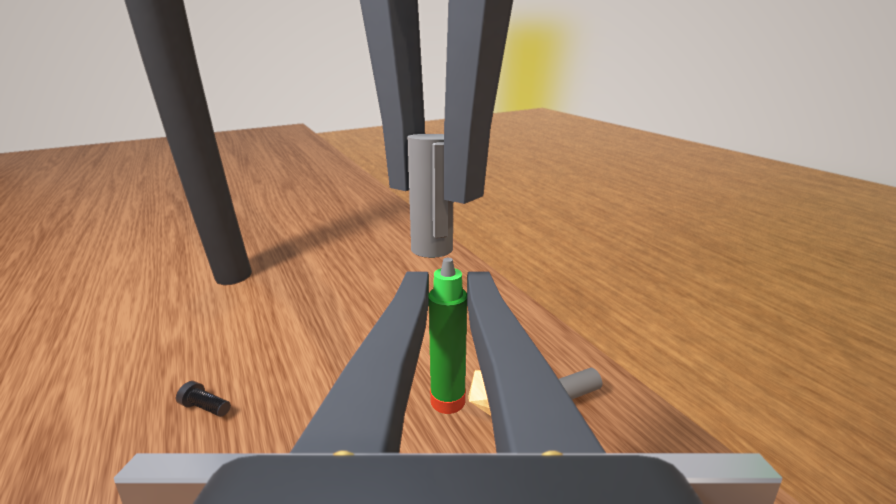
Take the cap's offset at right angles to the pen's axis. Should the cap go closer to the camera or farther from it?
Closer
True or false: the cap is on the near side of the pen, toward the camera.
False
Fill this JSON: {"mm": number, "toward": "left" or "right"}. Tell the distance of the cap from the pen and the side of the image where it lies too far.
{"mm": 6, "toward": "left"}
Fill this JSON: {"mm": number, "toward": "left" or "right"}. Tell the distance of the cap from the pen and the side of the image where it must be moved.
{"mm": 6, "toward": "right"}
